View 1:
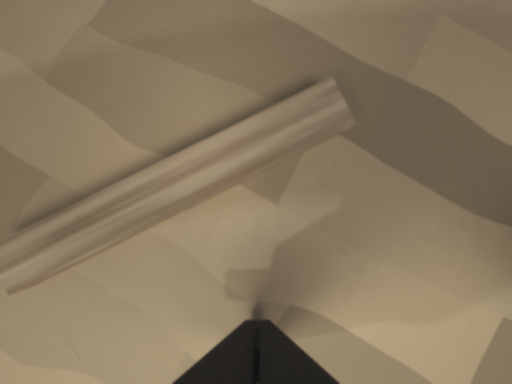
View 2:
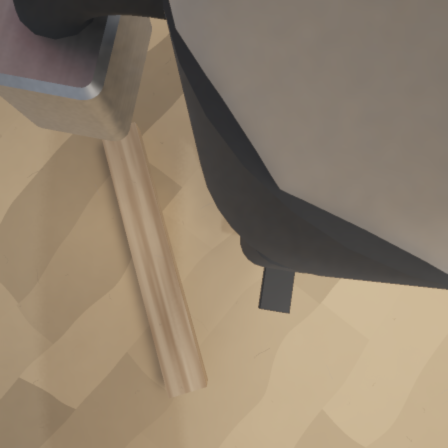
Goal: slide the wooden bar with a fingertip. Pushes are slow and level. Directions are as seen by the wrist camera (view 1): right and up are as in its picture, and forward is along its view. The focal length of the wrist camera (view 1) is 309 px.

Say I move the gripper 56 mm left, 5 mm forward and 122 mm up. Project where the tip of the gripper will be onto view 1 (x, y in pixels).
[144, 83]

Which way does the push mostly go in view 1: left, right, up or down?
up

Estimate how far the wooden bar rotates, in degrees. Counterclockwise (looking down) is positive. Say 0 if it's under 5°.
39
